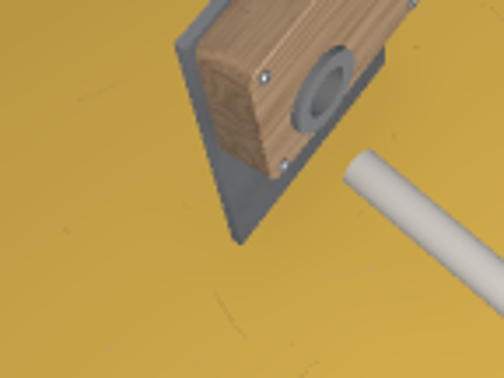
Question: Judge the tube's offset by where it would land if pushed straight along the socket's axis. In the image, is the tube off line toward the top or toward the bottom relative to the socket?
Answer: Toward the bottom
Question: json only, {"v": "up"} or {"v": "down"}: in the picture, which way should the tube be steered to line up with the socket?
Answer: {"v": "up"}
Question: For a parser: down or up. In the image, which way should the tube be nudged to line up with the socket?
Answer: up
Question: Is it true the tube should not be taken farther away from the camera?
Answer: Yes
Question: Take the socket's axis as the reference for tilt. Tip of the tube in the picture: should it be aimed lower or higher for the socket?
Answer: lower
